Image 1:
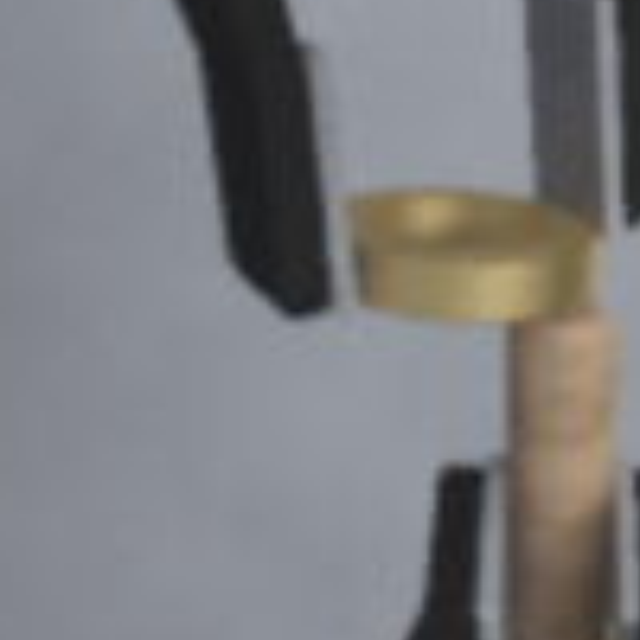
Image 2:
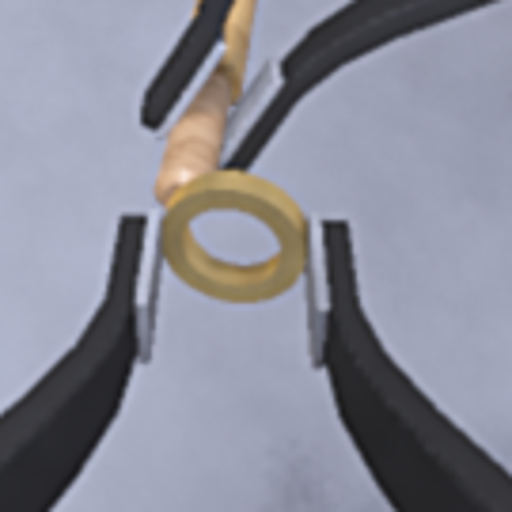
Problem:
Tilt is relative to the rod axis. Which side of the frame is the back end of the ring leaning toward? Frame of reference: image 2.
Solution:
Left
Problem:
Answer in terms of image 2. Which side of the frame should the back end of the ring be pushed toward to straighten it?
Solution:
Right
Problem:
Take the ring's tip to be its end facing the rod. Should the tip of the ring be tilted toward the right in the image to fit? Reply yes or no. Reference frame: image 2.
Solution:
no
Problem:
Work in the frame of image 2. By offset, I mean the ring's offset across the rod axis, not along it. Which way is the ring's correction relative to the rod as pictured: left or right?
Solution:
Left
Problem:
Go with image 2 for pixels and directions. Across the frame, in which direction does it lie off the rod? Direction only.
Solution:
right
